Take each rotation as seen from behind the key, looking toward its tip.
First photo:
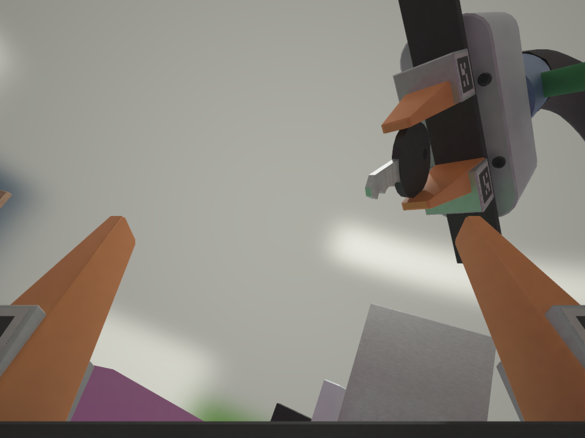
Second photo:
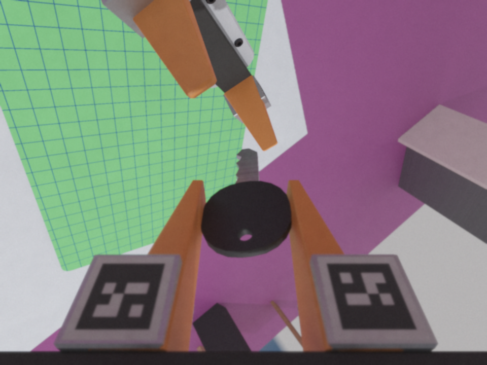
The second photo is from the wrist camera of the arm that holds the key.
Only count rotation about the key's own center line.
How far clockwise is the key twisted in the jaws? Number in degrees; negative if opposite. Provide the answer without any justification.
-10.0
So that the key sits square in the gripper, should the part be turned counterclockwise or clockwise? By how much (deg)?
10.0° clockwise
